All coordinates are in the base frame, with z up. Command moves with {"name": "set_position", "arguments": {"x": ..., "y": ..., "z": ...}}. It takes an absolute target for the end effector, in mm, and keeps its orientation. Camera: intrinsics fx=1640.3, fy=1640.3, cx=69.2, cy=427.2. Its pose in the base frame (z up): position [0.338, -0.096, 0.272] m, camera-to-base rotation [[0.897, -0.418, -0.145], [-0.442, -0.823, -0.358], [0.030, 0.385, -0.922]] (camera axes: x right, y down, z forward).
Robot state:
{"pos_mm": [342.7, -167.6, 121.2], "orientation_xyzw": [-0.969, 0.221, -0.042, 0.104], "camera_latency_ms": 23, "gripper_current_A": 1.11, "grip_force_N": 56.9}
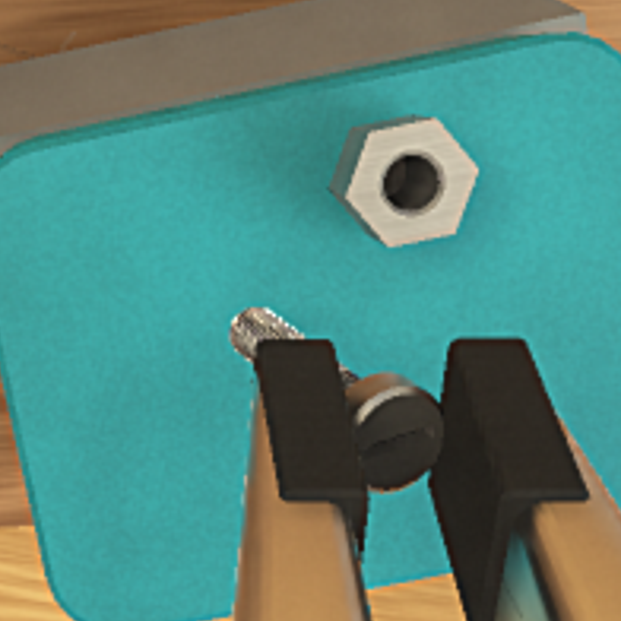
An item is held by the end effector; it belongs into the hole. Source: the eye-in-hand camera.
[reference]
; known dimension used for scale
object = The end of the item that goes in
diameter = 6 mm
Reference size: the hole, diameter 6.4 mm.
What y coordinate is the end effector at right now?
-167.6
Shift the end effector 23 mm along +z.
{"name": "set_position", "arguments": {"x": 342.7, "y": -167.6, "z": 144.2}}
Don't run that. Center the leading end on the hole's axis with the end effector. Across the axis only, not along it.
{"name": "set_position", "arguments": {"x": 366.2, "y": -160.8, "z": 118.9}}
